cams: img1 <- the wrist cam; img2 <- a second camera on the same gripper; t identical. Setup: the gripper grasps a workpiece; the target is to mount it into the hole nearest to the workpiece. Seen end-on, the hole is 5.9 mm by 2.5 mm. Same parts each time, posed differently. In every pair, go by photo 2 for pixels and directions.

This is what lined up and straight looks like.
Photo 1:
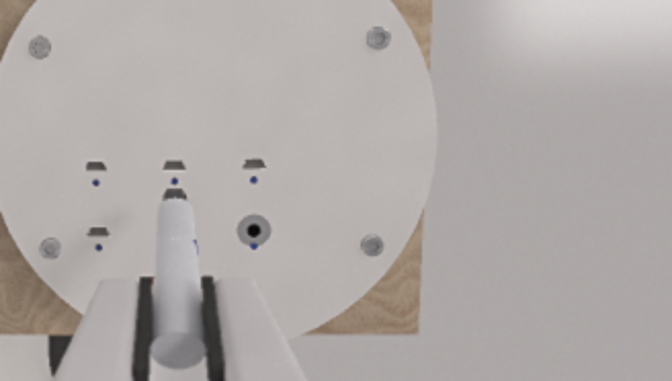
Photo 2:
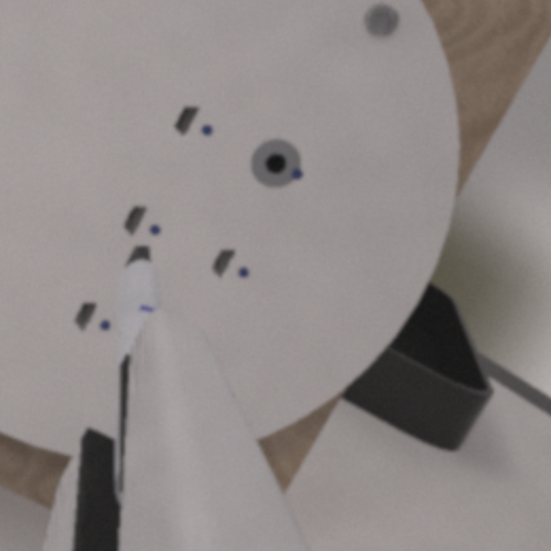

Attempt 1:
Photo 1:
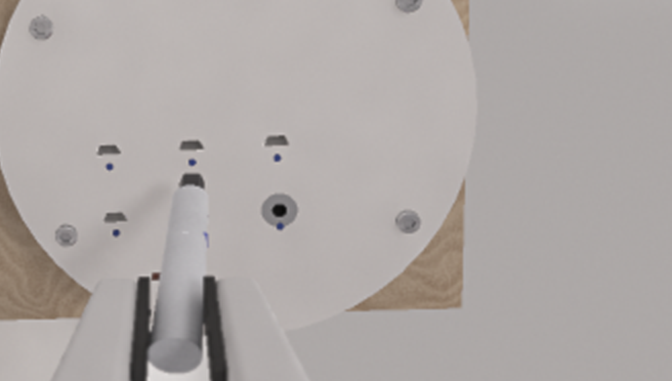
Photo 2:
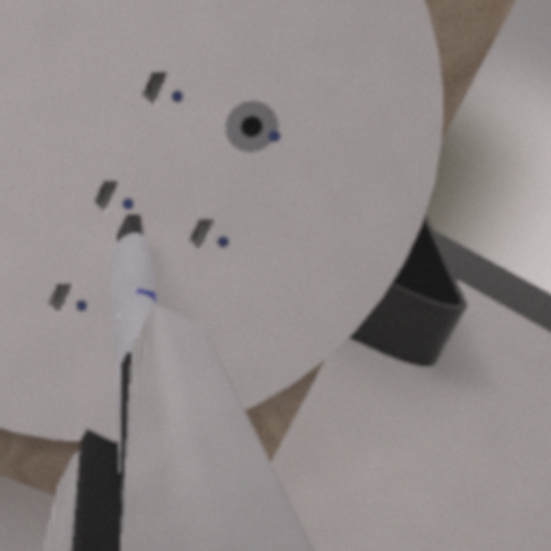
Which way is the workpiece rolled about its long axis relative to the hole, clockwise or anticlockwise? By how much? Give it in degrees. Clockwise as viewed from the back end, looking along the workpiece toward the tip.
clockwise, 3°

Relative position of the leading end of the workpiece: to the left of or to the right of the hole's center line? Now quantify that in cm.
right, 0.28 cm
